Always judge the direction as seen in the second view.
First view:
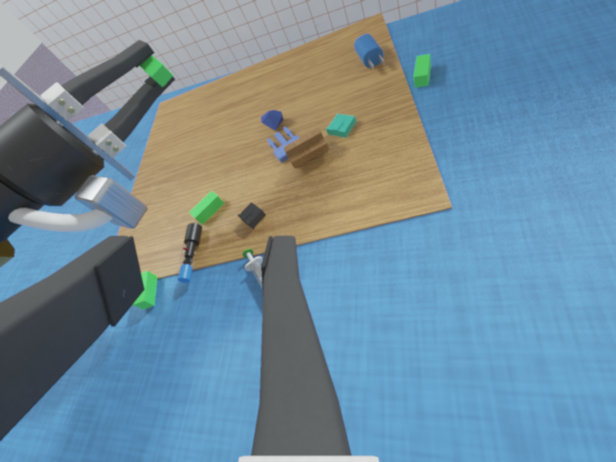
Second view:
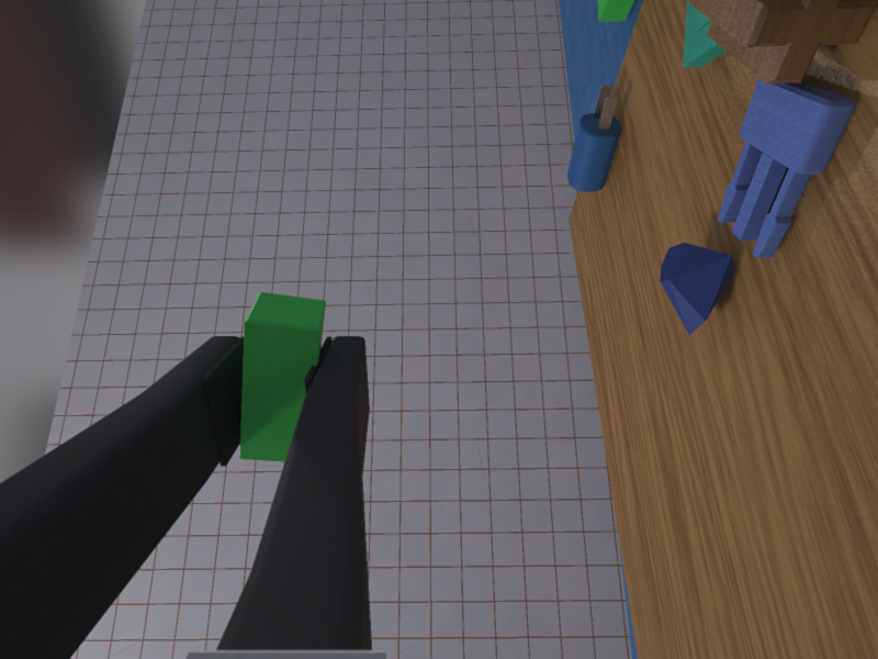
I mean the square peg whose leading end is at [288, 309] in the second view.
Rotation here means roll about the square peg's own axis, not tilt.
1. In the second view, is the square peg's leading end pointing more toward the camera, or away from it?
Toward
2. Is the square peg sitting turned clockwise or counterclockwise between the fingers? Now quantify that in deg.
Counterclockwise, 8°
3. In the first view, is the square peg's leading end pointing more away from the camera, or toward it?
Toward
